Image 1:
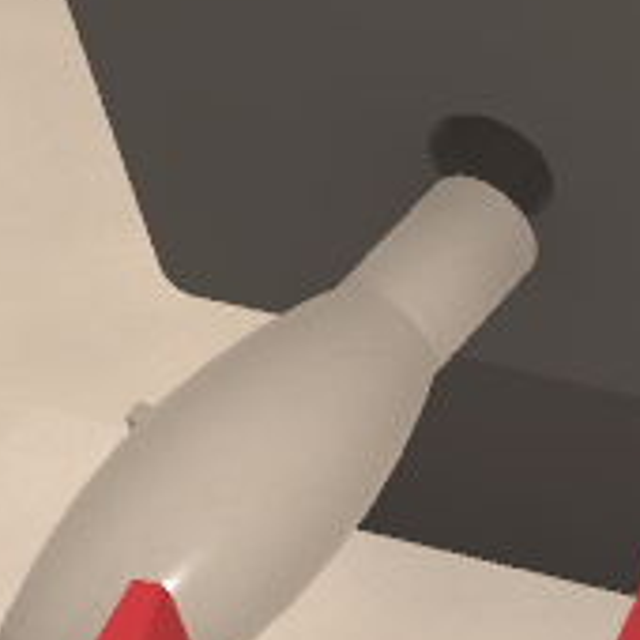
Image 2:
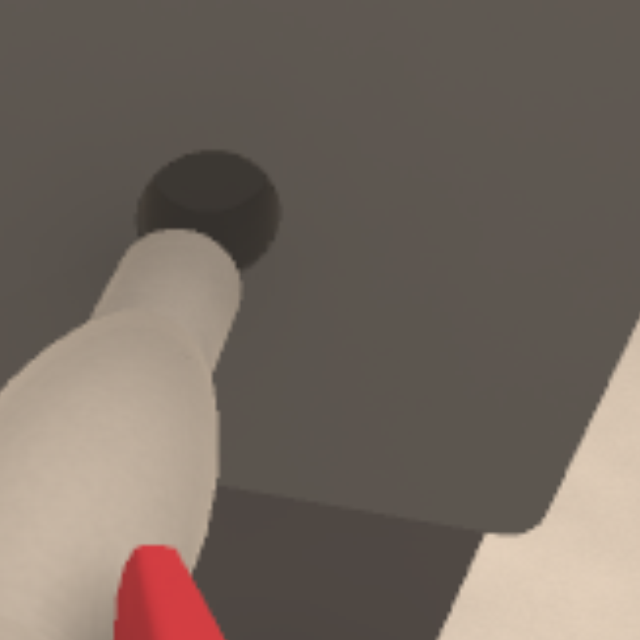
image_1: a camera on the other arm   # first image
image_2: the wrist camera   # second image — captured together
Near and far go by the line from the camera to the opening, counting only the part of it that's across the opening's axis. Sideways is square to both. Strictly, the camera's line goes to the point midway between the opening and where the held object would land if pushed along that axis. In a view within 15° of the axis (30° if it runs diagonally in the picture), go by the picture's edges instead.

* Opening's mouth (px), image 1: x=491, y=166
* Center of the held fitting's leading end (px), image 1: x=486, y=222
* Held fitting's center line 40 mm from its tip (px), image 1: x=186, y=545
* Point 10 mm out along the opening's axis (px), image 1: x=438, y=246
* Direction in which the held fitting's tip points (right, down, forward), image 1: [0.47, -0.64, 0.61]
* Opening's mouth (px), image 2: x=207, y=218
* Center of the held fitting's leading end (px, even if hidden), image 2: x=178, y=286
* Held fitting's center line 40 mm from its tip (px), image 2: x=54, y=553
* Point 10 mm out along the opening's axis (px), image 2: x=203, y=277
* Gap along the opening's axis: 1.0 mm
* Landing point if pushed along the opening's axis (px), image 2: x=178, y=280
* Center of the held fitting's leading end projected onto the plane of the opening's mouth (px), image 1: x=491, y=214
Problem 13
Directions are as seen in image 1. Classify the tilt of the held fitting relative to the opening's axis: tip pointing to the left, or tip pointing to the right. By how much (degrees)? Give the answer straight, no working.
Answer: Right, 8 degrees
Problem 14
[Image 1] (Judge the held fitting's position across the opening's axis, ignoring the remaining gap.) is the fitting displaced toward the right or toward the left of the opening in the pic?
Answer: toward the right
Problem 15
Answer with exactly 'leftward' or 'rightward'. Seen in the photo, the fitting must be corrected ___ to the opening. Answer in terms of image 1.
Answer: leftward
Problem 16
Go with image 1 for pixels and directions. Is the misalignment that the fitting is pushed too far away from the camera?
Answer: Yes
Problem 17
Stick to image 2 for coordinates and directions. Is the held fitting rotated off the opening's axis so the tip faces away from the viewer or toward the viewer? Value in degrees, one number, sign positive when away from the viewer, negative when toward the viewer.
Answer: 2
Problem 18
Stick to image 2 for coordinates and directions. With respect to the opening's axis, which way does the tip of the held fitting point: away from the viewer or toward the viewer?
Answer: Away
